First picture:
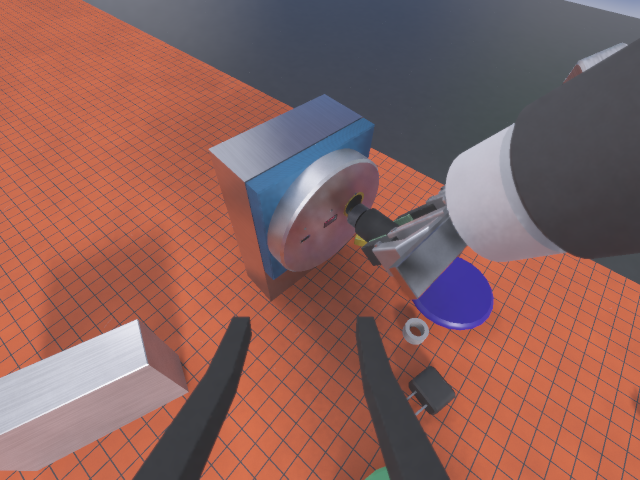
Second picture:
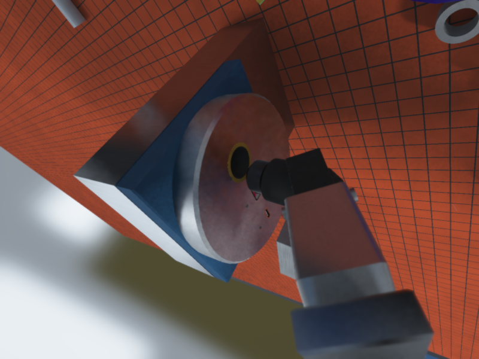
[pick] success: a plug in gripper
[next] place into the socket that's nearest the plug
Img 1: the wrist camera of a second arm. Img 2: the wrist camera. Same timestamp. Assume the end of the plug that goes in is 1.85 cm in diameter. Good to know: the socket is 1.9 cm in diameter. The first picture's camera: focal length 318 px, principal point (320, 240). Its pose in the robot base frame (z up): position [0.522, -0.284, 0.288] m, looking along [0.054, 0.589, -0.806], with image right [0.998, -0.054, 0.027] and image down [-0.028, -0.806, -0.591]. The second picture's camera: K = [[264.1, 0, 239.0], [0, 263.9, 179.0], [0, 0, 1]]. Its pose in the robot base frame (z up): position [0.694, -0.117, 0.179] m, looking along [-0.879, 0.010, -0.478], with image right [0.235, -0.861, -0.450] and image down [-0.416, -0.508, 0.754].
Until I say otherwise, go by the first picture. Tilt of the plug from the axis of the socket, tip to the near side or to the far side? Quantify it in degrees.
5° to the far side
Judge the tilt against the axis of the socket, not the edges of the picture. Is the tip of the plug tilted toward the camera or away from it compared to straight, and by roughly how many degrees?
Away from the camera, 5°
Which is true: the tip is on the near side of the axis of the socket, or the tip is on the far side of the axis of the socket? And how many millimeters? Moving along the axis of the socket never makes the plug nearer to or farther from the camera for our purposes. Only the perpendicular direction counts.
5.9 mm to the near side
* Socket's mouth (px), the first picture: (353, 204)
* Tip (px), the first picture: (353, 211)
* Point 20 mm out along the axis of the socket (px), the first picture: (372, 218)
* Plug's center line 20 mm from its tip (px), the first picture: (371, 225)
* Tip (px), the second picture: (252, 174)
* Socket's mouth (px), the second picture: (240, 162)
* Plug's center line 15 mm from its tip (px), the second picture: (274, 180)
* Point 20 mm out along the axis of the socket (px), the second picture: (270, 166)
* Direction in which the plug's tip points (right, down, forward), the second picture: [-0.78, -0.21, 0.58]
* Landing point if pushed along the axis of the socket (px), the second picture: (243, 173)
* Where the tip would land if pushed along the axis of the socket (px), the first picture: (347, 207)
